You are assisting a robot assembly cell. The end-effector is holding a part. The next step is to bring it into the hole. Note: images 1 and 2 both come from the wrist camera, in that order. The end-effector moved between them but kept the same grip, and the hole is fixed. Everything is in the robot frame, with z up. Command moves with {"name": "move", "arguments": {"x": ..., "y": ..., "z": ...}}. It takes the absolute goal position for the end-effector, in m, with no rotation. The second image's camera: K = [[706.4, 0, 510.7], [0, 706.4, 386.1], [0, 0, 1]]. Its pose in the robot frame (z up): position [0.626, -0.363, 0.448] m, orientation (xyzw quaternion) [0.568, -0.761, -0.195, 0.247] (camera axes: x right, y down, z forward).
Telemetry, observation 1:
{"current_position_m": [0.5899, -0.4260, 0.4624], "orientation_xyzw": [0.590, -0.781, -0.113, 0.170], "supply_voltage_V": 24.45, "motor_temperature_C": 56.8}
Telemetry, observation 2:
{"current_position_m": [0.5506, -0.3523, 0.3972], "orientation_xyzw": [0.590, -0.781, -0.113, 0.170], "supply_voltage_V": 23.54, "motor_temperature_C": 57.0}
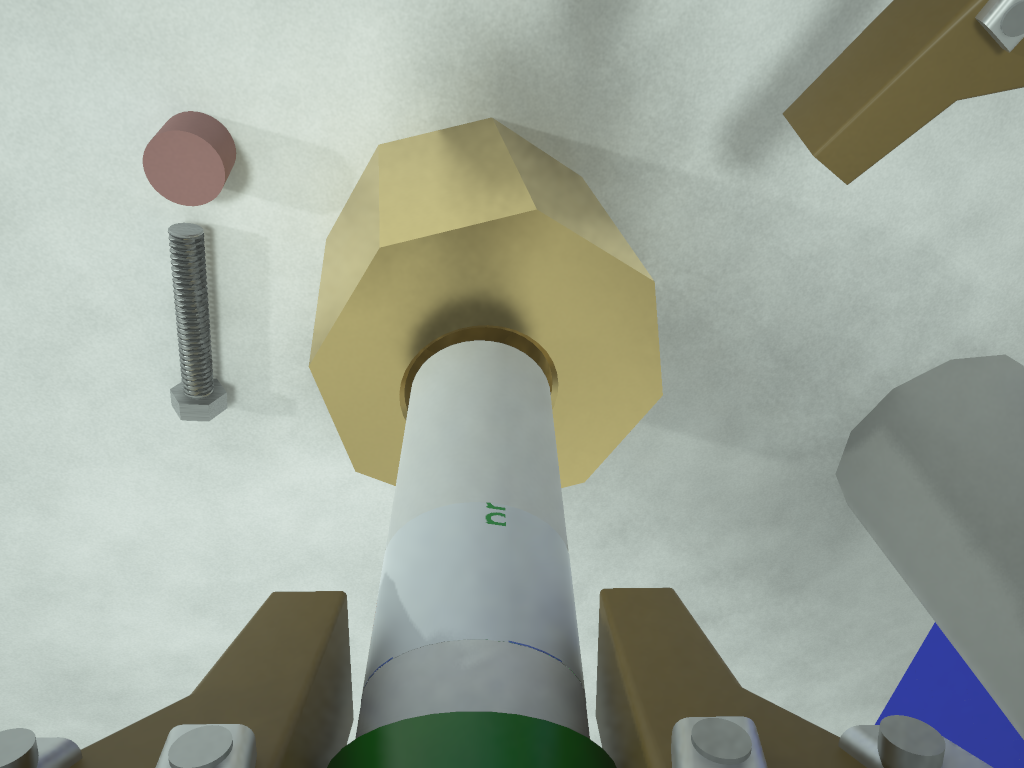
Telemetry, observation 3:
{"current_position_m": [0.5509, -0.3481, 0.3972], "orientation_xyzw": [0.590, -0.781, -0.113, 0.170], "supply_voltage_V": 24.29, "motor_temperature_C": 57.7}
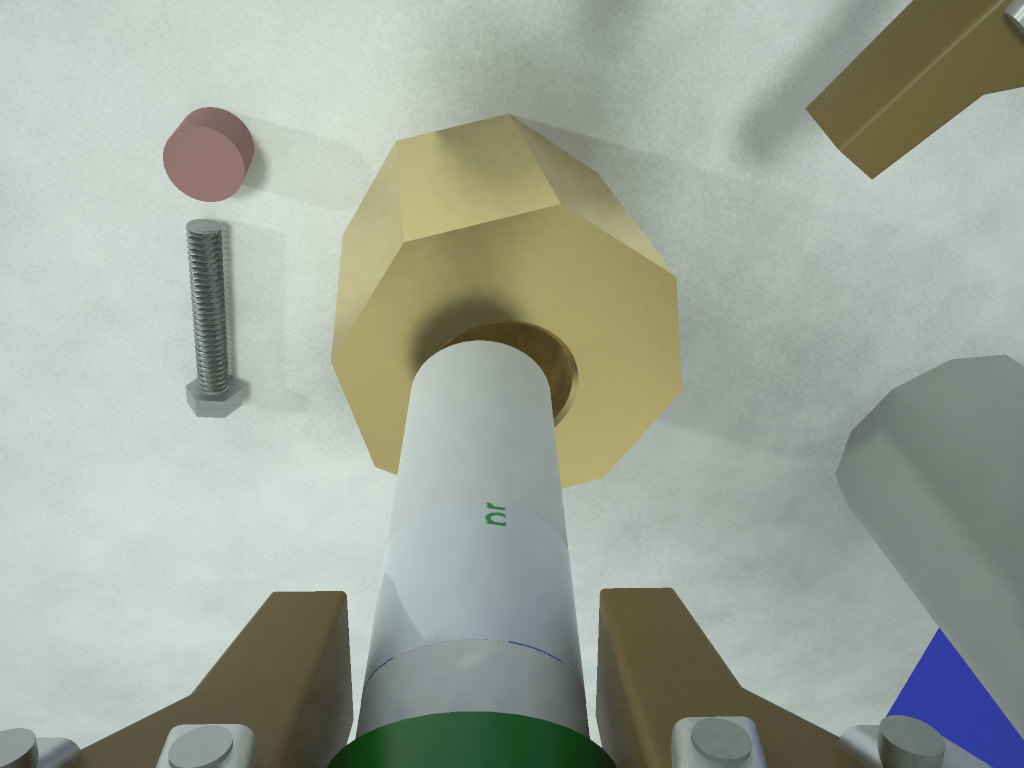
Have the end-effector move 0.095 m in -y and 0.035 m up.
{"name": "move", "arguments": {"x": 0.5509, "y": -0.4431, "z": 0.4322}}
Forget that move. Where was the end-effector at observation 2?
[0.5506, -0.3523, 0.3972]
